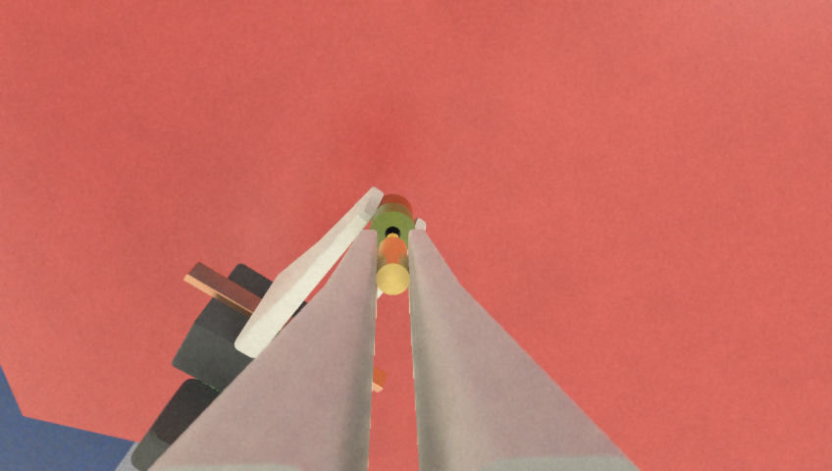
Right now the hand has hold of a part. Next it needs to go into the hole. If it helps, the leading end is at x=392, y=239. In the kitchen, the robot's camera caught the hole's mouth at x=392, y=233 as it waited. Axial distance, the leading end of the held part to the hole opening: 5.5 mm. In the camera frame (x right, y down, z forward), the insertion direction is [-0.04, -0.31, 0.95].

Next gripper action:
It's lined up and straight, so guide it straight in.
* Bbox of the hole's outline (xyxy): [385, 226, 400, 240]
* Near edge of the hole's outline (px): x=392, y=226
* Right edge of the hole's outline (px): x=400, y=233
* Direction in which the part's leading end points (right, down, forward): [-0.04, -0.31, 0.95]
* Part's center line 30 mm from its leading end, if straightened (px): x=392, y=277
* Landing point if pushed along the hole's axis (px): x=392, y=233
